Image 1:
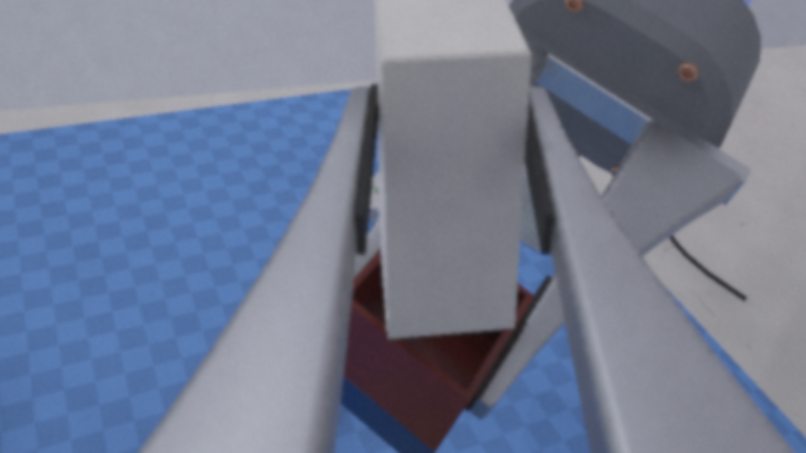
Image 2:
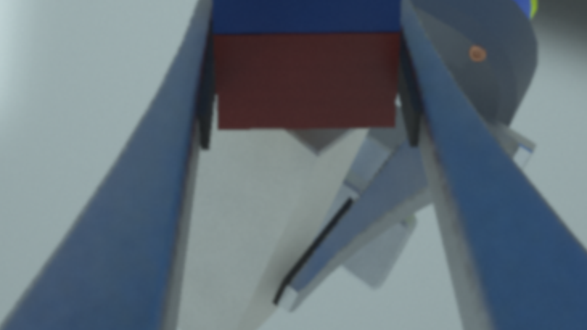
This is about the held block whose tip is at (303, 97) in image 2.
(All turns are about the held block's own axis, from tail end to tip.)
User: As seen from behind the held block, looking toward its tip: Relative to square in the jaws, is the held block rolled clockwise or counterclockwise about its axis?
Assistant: Counterclockwise
